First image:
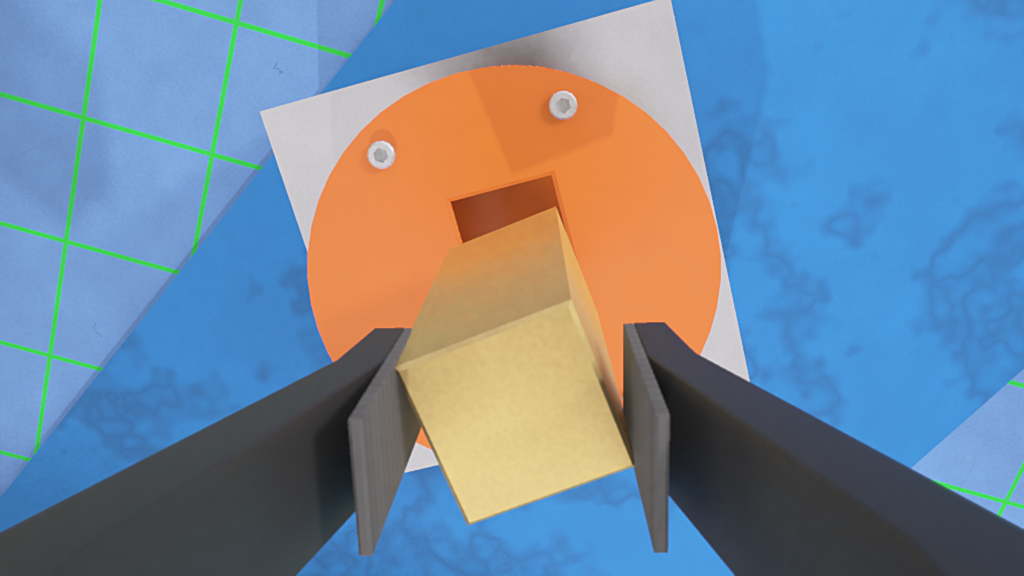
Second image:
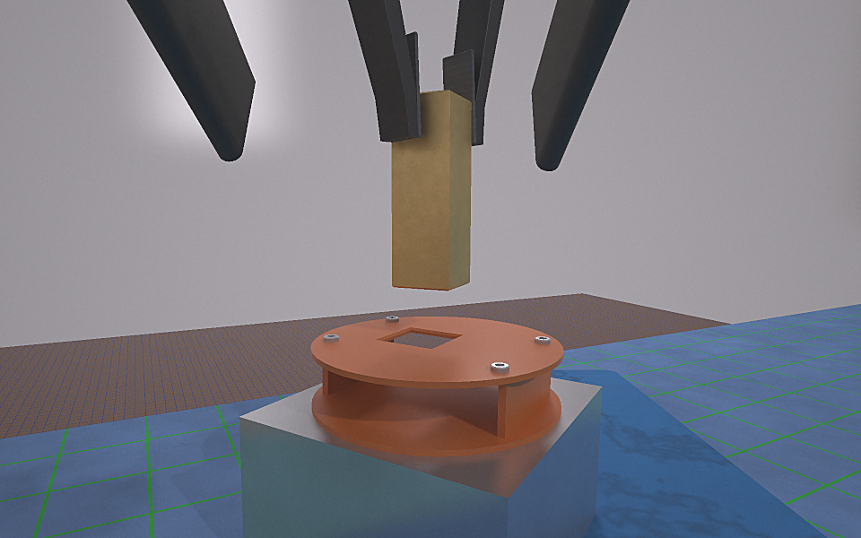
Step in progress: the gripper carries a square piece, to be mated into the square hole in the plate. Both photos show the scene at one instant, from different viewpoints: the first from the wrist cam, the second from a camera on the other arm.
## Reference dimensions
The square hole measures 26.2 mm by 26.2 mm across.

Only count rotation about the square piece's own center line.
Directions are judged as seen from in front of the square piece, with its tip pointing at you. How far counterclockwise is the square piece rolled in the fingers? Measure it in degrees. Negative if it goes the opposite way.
-20
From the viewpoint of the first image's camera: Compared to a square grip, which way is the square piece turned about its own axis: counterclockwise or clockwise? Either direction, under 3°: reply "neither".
counterclockwise
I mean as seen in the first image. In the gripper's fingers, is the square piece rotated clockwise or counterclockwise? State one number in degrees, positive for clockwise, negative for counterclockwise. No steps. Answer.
-20
